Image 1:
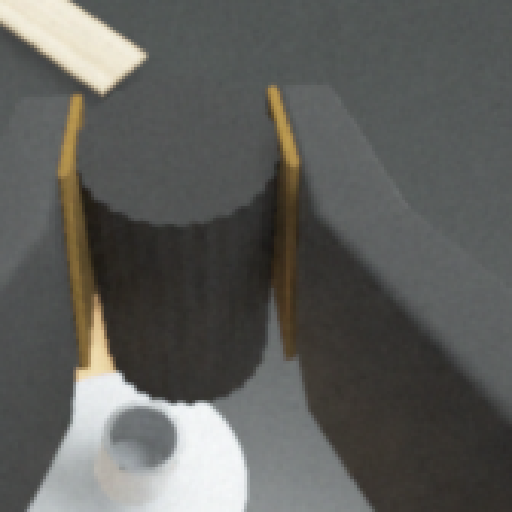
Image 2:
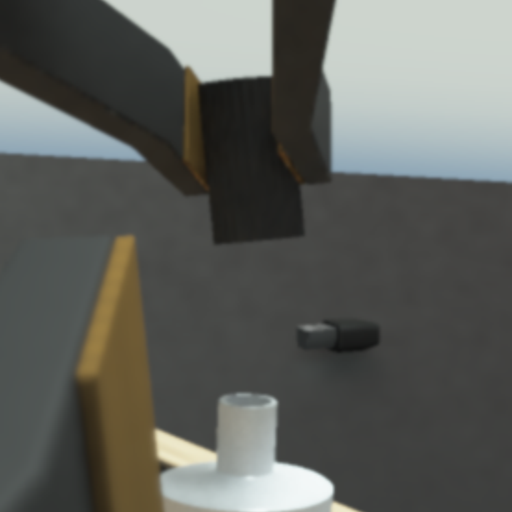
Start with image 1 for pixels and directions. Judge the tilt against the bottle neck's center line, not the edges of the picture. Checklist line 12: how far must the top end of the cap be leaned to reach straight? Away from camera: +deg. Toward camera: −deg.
-2°

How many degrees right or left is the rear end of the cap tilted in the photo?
11° left.

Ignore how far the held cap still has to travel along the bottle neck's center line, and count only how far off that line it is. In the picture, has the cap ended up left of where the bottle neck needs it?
No

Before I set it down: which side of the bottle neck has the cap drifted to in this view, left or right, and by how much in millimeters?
Right, 0.9 millimeters
